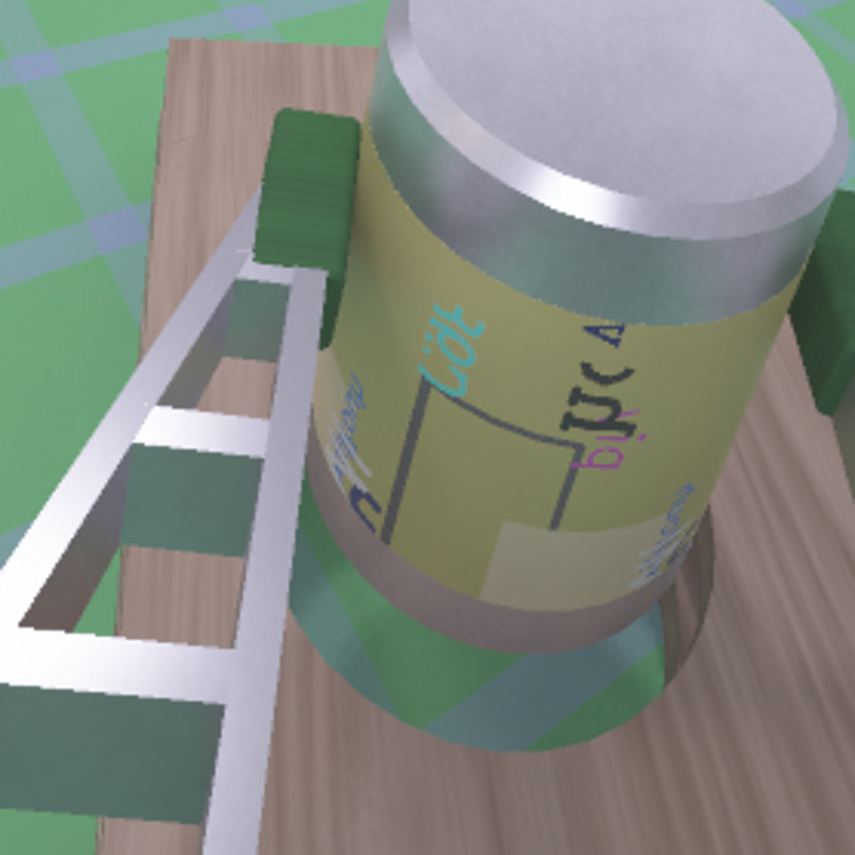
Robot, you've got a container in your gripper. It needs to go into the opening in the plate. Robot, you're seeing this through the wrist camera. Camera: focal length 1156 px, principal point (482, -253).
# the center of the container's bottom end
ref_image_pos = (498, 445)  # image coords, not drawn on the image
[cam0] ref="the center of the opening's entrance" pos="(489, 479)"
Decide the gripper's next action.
It's lined up and straight, so slide it straight in.
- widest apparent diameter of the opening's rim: 491 px
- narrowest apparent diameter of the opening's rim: 422 px
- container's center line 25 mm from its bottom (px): (543, 296)
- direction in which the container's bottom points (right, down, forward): [-0.20, 0.91, 0.37]
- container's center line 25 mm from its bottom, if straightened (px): (543, 297)
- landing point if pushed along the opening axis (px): (488, 476)
